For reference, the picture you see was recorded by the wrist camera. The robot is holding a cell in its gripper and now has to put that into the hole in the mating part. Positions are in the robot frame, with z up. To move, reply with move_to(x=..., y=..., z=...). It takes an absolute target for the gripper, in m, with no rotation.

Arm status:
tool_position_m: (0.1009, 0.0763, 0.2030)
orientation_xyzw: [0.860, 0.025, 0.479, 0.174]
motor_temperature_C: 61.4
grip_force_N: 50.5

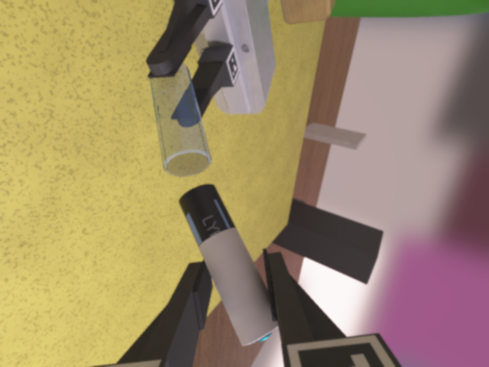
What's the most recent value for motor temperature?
61.4 C
